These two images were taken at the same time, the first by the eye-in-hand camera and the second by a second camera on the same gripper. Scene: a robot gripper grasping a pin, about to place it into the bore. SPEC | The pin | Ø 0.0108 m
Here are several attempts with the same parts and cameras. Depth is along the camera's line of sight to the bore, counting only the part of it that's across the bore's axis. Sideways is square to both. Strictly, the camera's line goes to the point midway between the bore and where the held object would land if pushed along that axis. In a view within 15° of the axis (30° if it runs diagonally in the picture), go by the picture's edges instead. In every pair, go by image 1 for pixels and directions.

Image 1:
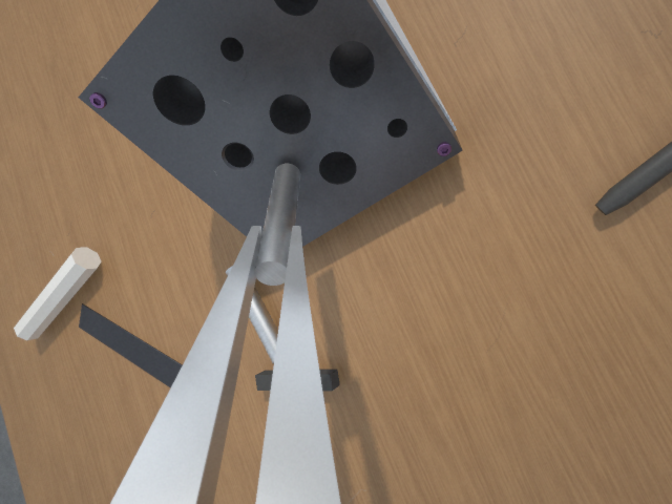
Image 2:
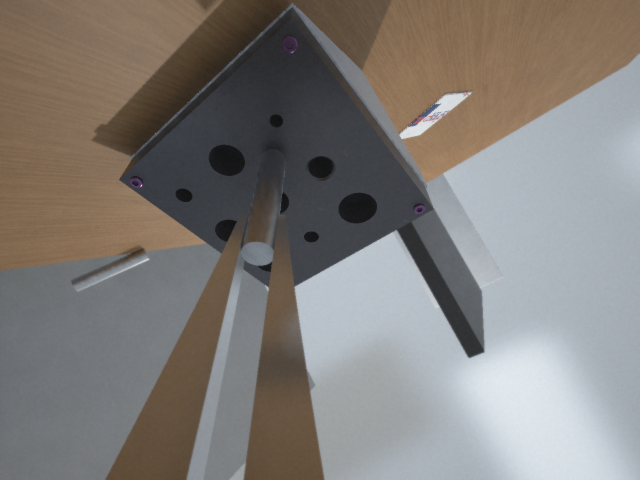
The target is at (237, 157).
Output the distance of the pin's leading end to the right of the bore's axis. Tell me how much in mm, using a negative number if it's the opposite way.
21.4
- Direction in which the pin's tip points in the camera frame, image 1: [0.00, -0.68, 0.74]

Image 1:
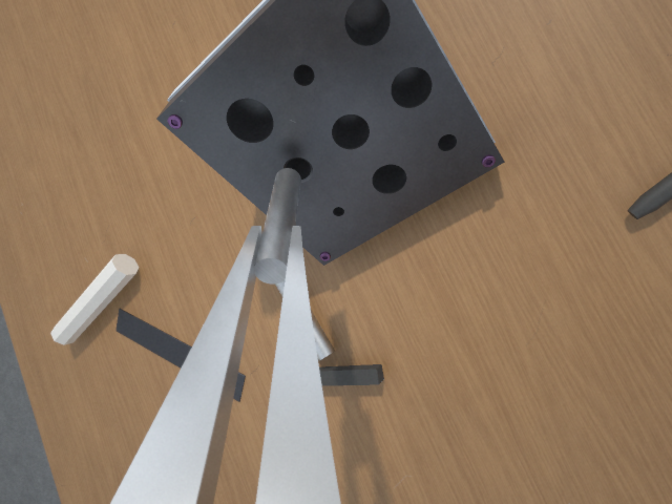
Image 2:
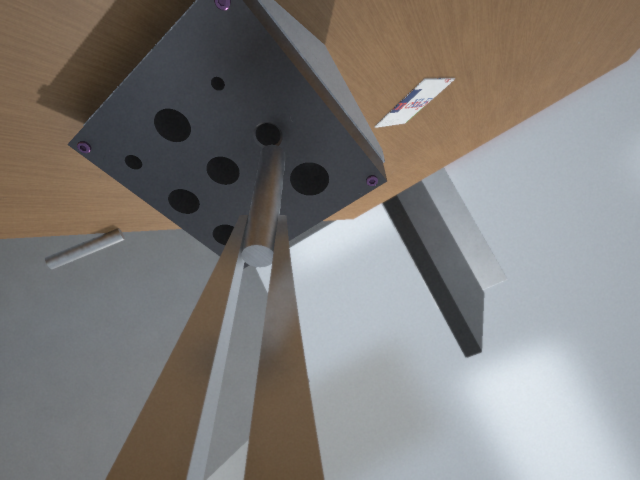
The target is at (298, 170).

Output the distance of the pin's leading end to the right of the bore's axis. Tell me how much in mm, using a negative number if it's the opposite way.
-3.6

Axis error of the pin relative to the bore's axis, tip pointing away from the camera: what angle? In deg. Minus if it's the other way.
3
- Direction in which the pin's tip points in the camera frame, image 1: [0.00, -0.63, 0.77]
